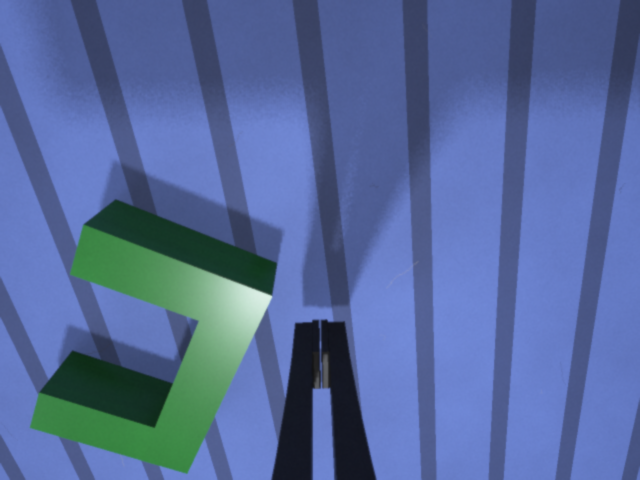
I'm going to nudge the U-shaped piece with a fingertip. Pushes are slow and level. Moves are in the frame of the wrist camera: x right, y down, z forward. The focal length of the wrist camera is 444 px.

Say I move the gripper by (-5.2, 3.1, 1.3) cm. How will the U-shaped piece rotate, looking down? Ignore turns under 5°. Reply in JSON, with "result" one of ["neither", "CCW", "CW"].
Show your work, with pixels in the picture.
The push goes from (320, 335) to (160, 422).
In the picture, it goes mostly left.
The center of mass is at (170, 351). Projected to the push's height, it's at (166, 358).
The push's line passes below the center of mass.
Pushing left, below the center of mass, turns it clockwise.
Answer: {"result": "CW"}
